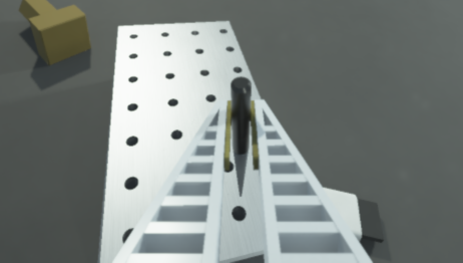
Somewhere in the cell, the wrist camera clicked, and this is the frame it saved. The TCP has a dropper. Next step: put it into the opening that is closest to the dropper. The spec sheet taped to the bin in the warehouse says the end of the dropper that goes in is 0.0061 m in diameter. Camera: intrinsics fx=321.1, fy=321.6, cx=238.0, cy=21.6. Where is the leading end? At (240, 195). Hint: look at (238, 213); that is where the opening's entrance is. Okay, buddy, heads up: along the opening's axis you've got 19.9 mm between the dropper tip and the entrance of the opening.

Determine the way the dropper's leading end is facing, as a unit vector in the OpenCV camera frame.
[0.00, 0.76, 0.65]
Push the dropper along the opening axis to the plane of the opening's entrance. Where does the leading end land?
(235, 217)
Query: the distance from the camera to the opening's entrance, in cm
18.6 cm
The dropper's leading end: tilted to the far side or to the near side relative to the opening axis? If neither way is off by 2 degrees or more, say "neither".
Far side
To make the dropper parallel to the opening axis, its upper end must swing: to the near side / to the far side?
Far side
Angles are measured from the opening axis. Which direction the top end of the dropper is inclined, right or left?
It is inclined to the left.
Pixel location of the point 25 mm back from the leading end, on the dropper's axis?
(240, 170)
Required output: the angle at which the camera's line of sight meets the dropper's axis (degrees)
21
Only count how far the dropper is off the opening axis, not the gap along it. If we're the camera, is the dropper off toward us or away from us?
toward us
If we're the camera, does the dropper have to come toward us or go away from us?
away from us
